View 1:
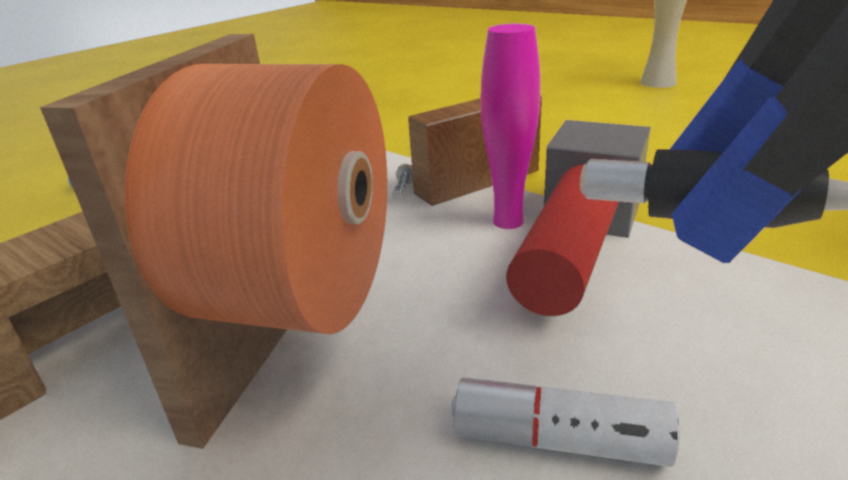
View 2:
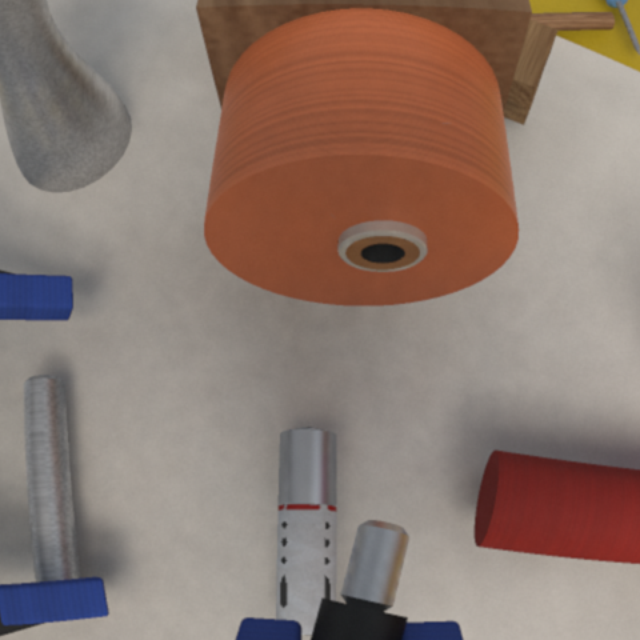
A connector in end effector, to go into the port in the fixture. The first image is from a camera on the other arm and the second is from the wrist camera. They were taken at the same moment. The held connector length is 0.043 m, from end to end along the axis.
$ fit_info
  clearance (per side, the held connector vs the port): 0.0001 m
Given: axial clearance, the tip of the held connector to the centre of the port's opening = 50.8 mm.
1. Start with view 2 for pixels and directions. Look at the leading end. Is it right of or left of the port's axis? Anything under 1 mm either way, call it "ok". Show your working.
Leading end at (385, 524), port at (382, 253)
Gap along the axis ≈ 50.8 mm
Pushed straight in, it lands at (385, 241)
Its miss has a component of 2.8 px right
Scale that way ≈ 5.3 px/mm
Offset = 2.8 / 5.3 = 0.5 mm
=> ok
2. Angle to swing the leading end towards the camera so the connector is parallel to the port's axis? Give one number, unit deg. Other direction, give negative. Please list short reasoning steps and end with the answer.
If it were straight, the connector would be seen about 87° from end-on
It's seen about 82° from end-on
Its rear end leans 87 - 82 = 5° towards the camera, so its leading end points away from the camera
=> 5
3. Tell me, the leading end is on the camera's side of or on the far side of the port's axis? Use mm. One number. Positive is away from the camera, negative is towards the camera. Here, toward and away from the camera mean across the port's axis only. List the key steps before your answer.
View 2: leading end at (385, 524), port at (382, 253)
View 1: leading end at (583, 178), port at (361, 188)
Let g be the gap along the axis, d the offset away from view 2's camera, and s the offset to the right in view 2
s ≈ 0.5 mm
In view 2 it looks 43.0 mm out along the axis: 0.89 g + 0.45 d = 43.0
In view 1 it looks -4.6 mm across the axis (down is positive): 0.87 d - 0.48 s = -4.6
Solving: g = 50.8 mm, d = -5.0 mm
=> -5.0
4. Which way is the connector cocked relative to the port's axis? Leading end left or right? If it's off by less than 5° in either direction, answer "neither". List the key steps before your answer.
Leading end at (385, 524)
10 mm back along its center line: (370, 584)
If it were straight, that would be at (385, 585)
The difference has a component of 14.1 px left
At about 6.42 px/mm, that's 14.1 / 6.42 = 2.2 mm
Its rear end leans asin(2.2 / 10) = 13° that way, so its leading end points right
=> Right
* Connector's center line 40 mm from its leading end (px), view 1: (806, 193)
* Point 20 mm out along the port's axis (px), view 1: (443, 192)
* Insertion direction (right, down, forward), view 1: [-0.97, -0.08, 0.24]
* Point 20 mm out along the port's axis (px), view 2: (383, 353)
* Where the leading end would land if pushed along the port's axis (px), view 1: (359, 168)
